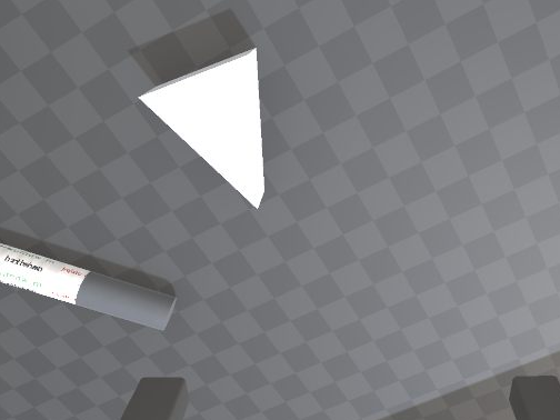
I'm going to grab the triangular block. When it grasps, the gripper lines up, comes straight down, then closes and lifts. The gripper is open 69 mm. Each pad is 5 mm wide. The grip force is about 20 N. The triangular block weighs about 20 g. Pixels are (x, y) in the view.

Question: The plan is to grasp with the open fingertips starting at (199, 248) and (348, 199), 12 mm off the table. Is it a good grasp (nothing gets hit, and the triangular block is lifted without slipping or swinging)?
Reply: No.
